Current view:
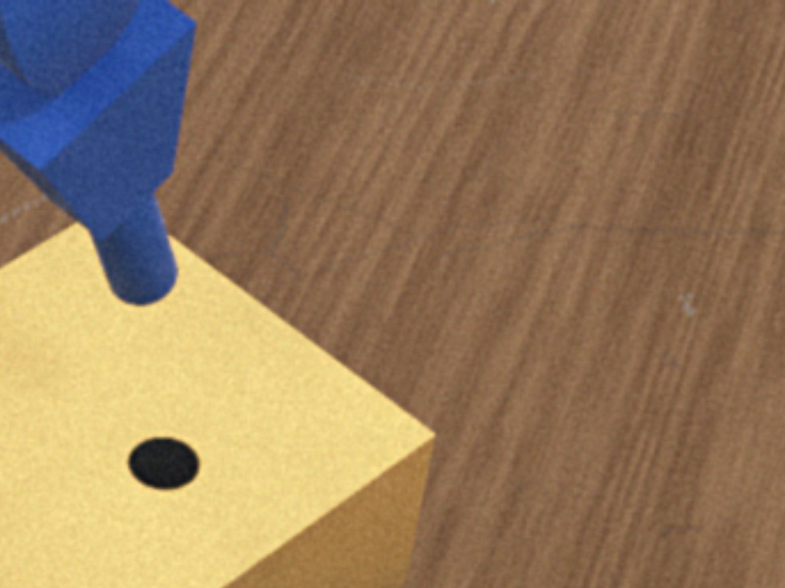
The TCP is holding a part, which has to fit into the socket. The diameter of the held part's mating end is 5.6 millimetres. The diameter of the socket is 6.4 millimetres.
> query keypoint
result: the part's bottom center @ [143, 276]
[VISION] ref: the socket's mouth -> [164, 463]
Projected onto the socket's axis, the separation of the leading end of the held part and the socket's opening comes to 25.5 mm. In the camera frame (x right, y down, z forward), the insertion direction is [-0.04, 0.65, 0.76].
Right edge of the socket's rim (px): [200, 465]
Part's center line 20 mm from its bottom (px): [93, 134]
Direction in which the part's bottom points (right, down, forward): [0.18, 0.40, 0.90]
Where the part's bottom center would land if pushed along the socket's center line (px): [129, 494]
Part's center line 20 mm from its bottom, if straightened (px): [156, 71]
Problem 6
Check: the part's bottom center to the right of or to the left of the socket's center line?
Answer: Left
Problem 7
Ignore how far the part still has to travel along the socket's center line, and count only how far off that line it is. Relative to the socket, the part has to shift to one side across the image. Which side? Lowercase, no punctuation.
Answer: right
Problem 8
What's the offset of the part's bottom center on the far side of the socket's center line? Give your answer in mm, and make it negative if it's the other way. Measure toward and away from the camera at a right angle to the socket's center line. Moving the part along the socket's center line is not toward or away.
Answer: -3.9
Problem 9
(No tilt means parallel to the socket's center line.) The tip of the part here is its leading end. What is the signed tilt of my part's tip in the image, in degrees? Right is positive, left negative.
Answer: 12°
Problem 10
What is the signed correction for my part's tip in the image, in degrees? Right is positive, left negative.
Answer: -12°
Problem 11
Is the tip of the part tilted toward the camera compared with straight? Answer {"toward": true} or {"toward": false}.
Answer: {"toward": false}
